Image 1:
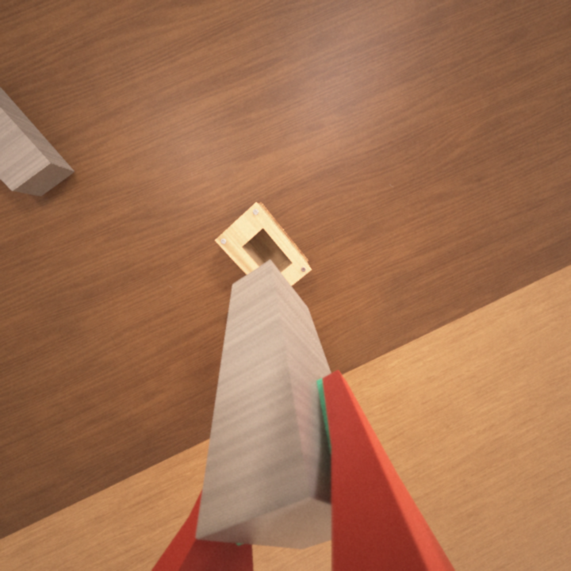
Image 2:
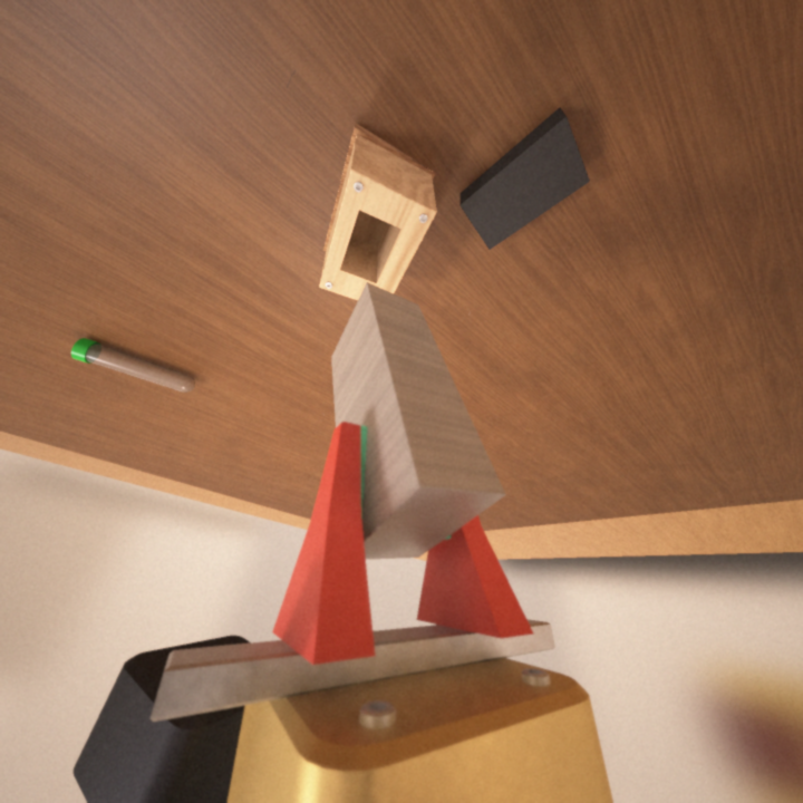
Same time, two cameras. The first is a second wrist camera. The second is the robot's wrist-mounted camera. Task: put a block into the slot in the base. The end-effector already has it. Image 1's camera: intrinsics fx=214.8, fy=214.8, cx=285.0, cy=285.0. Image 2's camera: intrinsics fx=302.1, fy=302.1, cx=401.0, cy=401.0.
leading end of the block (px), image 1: (272, 296)
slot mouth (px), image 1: (267, 255)
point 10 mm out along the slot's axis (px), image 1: (266, 257)
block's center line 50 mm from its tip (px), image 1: (283, 375)
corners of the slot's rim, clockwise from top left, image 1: (241, 246), (263, 227), (292, 263), (271, 280)
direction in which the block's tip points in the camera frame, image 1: [-0.13, -0.53, 0.84]
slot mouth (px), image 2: (368, 250)
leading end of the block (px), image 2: (373, 331)
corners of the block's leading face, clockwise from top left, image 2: (366, 281), (418, 304), (378, 370), (331, 356)
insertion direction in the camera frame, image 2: [-0.02, -0.85, 0.52]
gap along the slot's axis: 77 mm
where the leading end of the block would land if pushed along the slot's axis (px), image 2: (377, 233)
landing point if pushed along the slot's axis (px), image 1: (275, 265)
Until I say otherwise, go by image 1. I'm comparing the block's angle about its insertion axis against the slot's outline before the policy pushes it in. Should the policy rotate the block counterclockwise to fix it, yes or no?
Yes.
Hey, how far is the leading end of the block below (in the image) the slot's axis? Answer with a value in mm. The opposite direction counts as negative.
10
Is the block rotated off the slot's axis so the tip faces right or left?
left
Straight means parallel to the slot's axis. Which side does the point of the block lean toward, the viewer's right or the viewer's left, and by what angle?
The viewer's left, 6.1°
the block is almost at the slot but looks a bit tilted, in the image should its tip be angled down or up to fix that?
its tip should be angled down.
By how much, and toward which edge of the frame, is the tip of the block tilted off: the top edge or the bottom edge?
14.3° toward the top edge
